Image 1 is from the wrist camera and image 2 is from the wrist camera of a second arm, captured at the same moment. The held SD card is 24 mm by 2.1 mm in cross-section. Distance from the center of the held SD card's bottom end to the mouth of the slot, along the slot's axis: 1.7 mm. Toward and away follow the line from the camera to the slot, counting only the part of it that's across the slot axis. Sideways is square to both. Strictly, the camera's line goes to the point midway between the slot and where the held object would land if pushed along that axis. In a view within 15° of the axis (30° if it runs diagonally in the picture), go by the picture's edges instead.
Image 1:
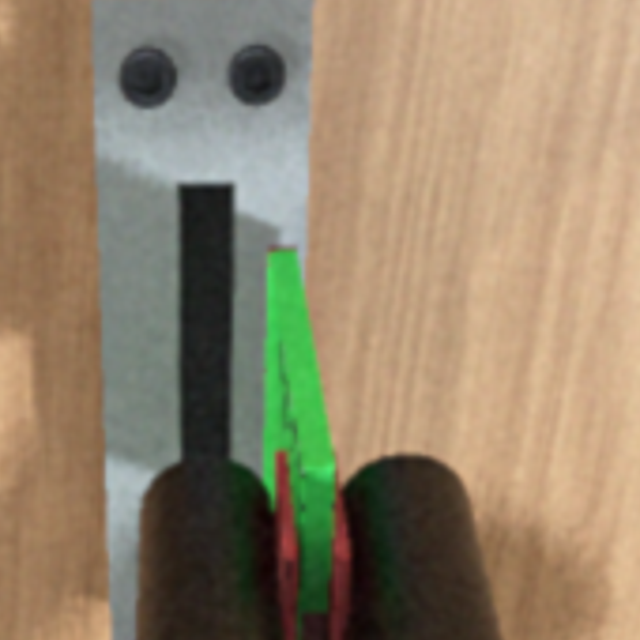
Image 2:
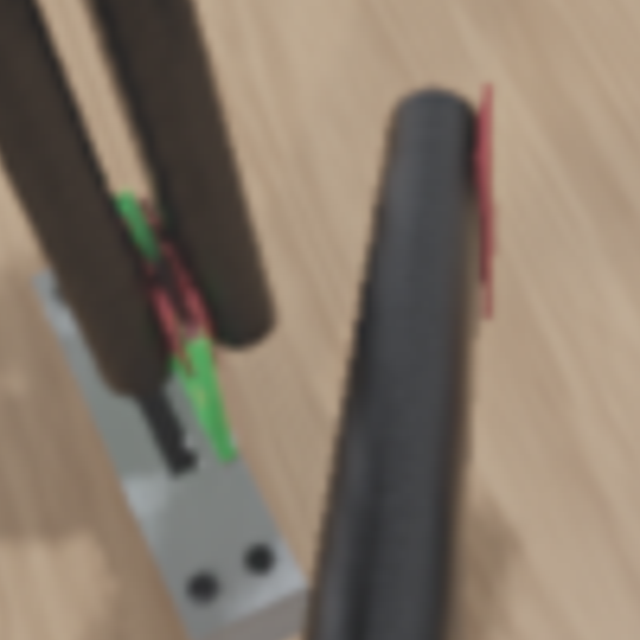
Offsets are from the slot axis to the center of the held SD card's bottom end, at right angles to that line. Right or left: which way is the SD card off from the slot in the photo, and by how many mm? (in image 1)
Right, 5.4 mm
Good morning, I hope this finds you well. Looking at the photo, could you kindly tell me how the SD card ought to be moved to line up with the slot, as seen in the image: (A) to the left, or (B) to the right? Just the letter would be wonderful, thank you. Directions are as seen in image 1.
A
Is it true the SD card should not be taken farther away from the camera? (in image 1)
Yes
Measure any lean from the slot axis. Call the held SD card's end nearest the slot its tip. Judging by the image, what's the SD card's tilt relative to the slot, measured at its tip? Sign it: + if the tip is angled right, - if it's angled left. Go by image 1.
-2°
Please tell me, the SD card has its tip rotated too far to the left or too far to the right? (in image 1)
Too far to the left.
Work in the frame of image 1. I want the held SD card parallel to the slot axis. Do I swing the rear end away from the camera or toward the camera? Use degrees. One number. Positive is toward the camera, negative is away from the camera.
2
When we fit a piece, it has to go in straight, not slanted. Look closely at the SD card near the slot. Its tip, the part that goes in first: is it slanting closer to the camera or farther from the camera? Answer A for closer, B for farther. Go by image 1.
A
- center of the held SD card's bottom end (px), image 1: [278, 387]
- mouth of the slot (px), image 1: [206, 342]
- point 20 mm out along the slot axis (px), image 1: [209, 468]
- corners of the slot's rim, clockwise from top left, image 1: [177, 183], [235, 182], [232, 487], [180, 488]
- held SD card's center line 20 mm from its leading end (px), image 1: [298, 525]
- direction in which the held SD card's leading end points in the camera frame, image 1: [0.01, -0.61, 0.80]
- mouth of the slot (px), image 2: [151, 396]
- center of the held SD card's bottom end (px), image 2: [195, 390]
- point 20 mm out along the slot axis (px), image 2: [119, 321]
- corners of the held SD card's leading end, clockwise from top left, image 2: [155, 325], [169, 319], [237, 459], [223, 465]
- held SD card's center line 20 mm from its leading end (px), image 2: [173, 316]
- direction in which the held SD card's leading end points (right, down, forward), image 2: [-0.01, 0.54, 0.84]
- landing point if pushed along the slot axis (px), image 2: [197, 396]
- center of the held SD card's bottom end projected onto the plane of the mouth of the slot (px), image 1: [277, 376]
